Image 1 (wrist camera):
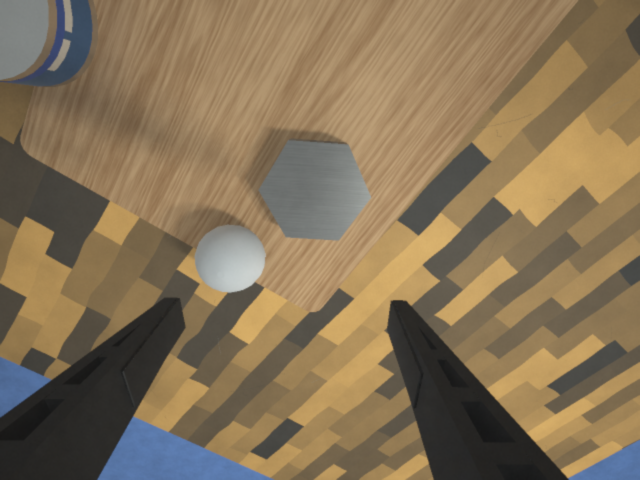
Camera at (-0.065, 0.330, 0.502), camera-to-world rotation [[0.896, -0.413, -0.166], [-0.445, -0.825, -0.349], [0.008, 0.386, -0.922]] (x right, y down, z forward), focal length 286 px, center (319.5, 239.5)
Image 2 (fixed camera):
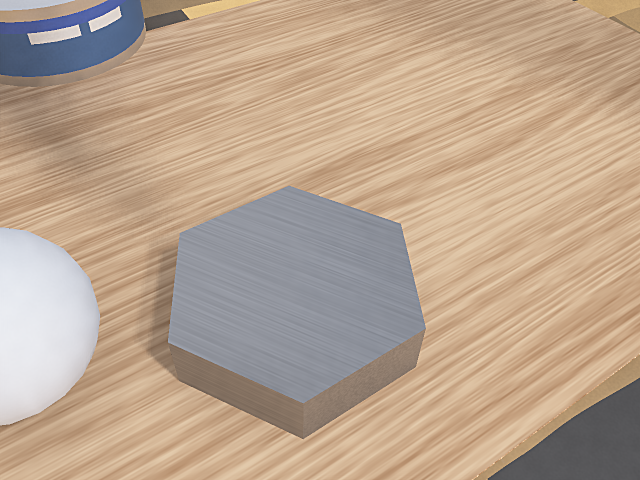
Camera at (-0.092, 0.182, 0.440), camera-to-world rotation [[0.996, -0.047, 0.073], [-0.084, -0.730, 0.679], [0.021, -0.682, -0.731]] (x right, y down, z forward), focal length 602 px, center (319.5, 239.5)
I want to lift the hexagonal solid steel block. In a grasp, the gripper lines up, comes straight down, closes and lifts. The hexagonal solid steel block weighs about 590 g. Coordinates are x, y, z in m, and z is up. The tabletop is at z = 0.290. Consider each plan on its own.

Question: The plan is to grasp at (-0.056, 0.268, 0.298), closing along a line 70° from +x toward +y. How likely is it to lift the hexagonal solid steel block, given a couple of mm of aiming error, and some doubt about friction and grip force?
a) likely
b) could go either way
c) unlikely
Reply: c

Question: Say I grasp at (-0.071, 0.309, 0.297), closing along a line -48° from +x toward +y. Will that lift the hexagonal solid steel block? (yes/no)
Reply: no
